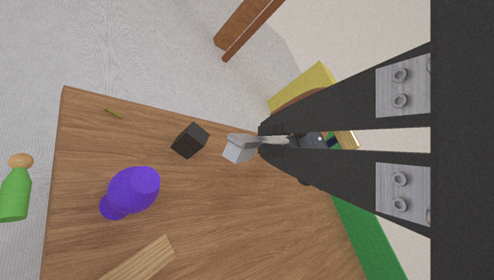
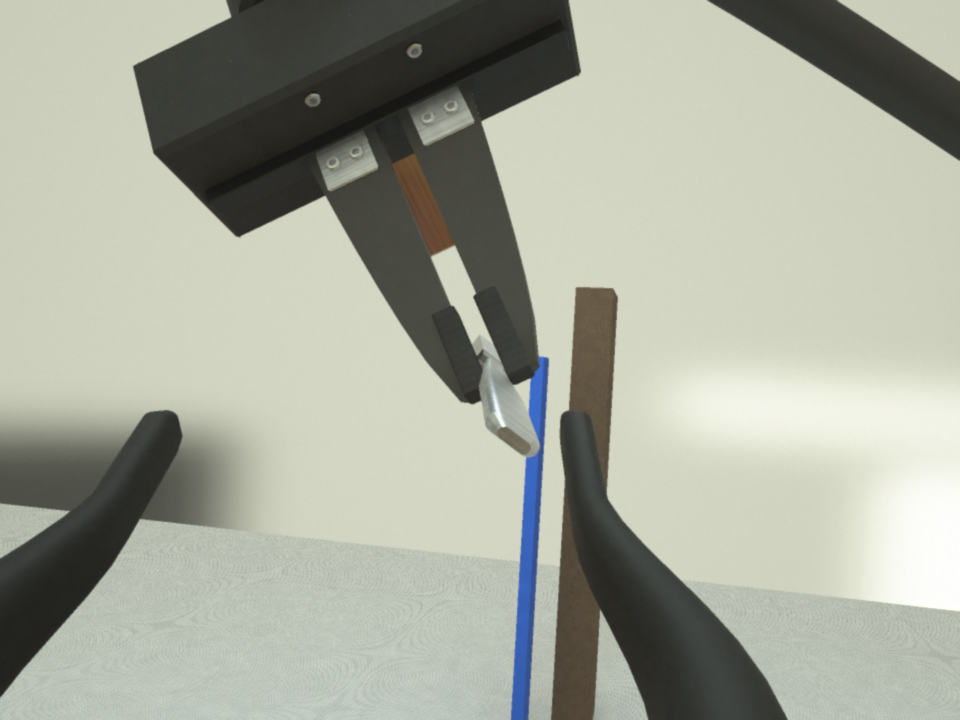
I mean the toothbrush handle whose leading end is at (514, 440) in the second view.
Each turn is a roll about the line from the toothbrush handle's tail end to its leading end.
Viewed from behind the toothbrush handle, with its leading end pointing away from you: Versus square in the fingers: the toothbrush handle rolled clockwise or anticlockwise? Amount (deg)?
Clockwise, 27 degrees

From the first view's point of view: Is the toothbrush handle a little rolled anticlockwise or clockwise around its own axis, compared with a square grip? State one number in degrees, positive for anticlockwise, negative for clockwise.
-27
